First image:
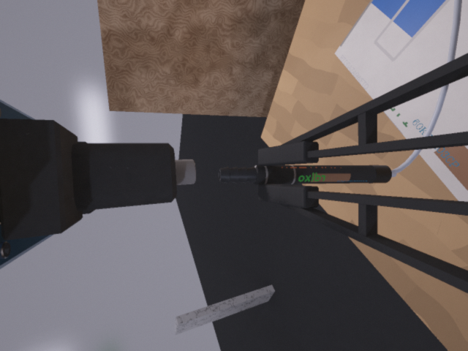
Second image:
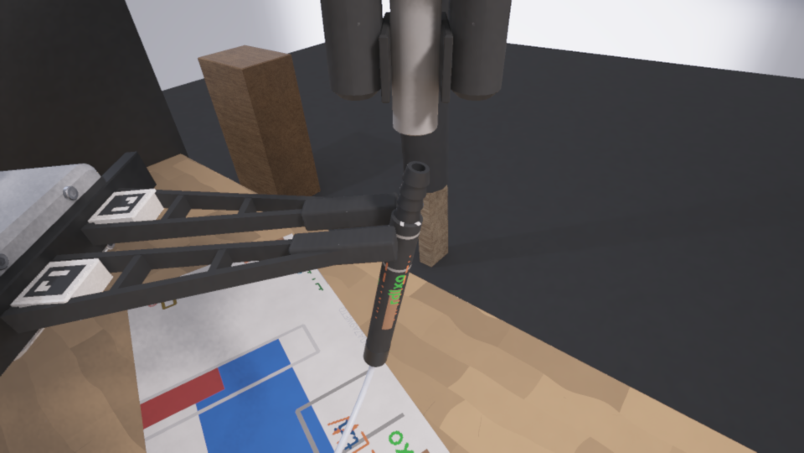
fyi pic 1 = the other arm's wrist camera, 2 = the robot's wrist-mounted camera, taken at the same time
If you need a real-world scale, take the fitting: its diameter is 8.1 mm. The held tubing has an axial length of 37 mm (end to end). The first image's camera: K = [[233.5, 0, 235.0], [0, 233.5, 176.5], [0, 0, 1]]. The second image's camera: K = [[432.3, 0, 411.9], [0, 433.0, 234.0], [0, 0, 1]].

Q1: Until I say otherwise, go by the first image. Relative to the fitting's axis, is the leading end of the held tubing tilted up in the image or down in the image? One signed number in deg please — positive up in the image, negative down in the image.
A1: +2.6

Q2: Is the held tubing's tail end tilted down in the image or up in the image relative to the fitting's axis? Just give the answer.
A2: down

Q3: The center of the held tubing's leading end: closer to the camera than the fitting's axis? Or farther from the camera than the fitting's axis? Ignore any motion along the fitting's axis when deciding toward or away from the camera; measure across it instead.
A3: closer

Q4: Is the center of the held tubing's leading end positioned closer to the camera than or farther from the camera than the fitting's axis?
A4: closer

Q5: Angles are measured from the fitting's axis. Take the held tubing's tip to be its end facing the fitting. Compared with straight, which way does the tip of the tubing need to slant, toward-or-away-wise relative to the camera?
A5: Toward the camera

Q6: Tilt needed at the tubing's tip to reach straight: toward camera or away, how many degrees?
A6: Toward, 10.7°
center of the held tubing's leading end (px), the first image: x=193, y=171
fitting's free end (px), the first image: x=219, y=175
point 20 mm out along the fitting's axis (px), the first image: x=177, y=175
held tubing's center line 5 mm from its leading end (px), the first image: x=182, y=172
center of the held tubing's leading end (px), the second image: x=415, y=126
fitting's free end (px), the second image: x=418, y=167
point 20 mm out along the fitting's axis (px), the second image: x=433, y=100
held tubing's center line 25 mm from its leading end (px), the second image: x=415, y=20
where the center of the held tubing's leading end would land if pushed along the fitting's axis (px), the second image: x=406, y=168
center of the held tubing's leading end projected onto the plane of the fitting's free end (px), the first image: x=220, y=171

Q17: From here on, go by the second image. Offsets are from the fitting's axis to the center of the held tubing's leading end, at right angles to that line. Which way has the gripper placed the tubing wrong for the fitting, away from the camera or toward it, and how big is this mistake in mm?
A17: Toward the camera, 2.1 mm.

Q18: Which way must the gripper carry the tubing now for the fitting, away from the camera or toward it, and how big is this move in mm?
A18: Away from the camera, 2.1 mm.

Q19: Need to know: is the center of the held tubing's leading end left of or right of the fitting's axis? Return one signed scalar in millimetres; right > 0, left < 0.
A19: -3.2
